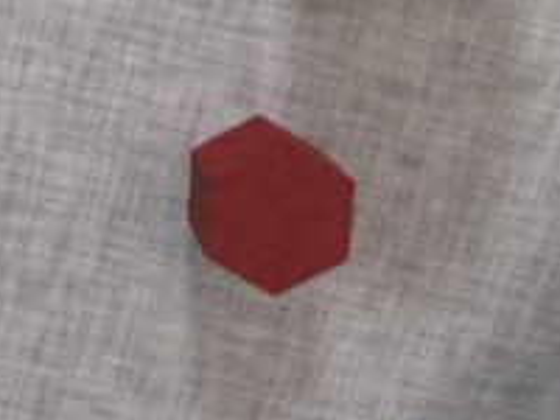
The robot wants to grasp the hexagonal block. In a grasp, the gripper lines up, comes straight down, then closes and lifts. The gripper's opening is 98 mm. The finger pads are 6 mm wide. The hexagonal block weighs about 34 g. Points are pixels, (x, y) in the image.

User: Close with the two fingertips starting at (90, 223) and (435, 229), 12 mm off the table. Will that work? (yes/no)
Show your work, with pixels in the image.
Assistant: Way in: clear.
The fingers overlap it by 17 mm from their tips.
Width at the pads: 37 mm
Once gripped, the pads press on it head-on.
Weight: about 34 g
Center of mass: (266, 202), 8 mm horizontally from the middle of where it's gripped
The pads can hold that.
Answer: yes
